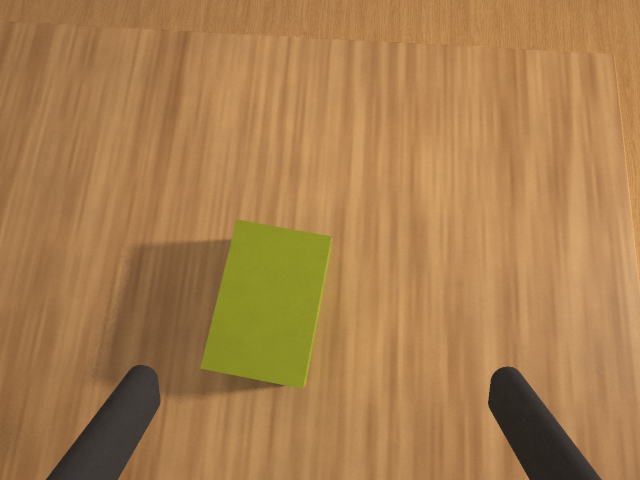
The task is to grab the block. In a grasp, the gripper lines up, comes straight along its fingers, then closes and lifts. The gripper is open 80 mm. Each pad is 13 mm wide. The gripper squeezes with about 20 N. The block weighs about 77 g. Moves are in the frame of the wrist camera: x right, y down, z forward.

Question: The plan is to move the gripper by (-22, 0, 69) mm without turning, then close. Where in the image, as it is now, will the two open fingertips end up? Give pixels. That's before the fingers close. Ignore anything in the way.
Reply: (167, 328) and (366, 329)

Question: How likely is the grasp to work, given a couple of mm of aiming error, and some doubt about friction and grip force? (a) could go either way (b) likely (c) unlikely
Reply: c

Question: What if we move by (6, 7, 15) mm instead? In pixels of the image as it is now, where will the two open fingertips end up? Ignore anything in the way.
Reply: (201, 390) and (486, 392)

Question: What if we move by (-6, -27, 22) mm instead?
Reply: (168, 269) and (438, 269)
